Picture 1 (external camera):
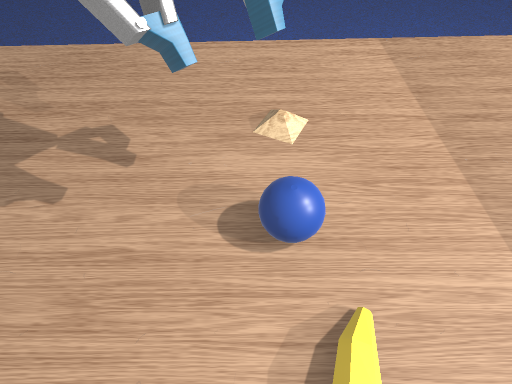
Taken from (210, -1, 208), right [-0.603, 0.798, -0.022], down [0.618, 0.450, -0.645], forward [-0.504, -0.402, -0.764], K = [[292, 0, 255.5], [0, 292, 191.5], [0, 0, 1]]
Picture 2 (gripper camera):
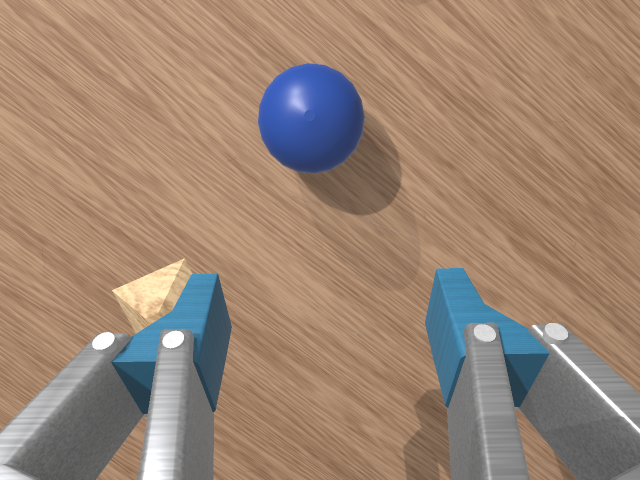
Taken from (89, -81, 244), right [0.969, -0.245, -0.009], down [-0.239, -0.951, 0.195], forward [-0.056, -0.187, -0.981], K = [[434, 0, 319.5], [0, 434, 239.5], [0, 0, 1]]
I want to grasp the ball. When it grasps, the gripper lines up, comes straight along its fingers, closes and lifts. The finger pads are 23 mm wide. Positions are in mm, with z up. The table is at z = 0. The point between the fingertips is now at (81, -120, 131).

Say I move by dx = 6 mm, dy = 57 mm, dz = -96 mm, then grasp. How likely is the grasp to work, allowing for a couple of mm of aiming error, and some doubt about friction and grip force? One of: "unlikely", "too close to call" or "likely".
likely
